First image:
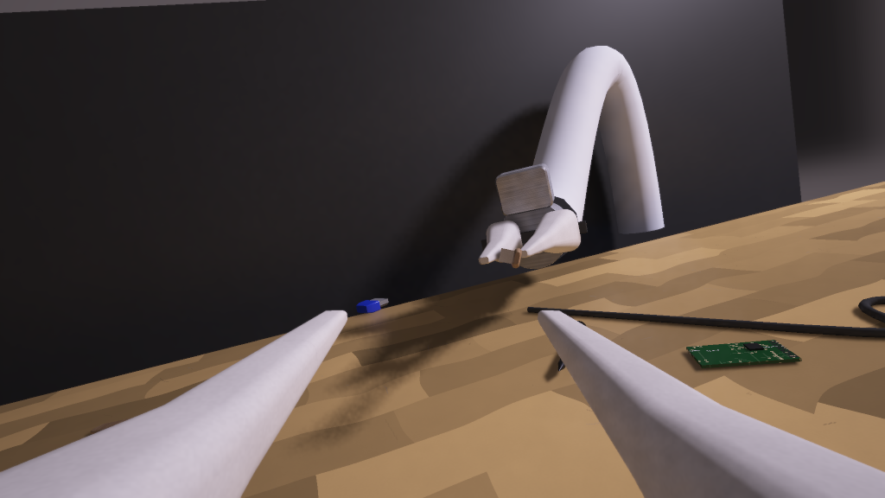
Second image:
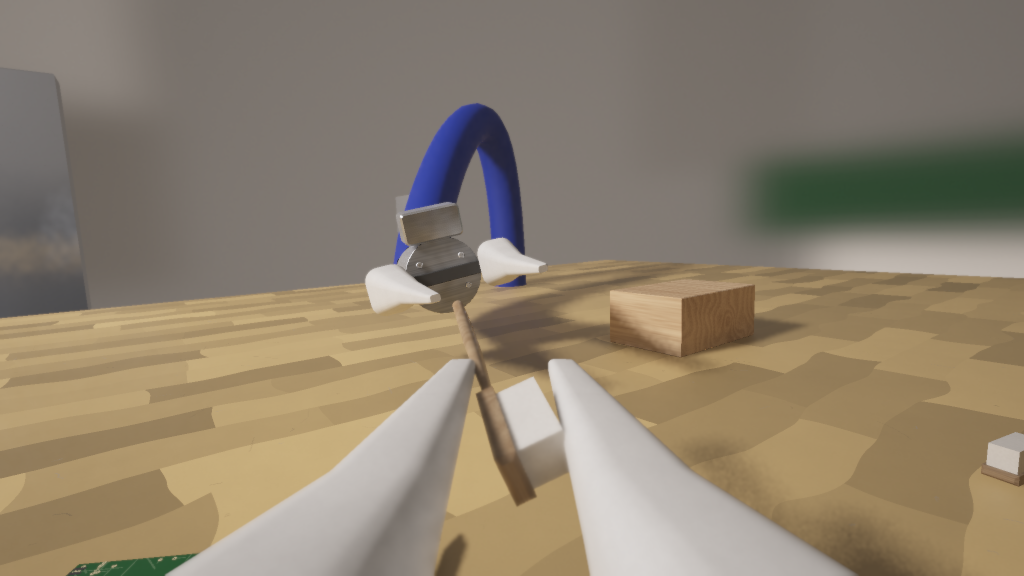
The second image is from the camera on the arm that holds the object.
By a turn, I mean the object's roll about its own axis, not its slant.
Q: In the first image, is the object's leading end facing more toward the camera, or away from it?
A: toward

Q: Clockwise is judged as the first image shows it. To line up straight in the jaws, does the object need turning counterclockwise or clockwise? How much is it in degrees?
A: counterclockwise, 21°

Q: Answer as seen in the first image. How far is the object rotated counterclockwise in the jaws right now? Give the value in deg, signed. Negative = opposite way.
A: -21

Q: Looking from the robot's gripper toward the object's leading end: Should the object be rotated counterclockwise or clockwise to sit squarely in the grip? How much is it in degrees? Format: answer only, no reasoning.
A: clockwise, 21°
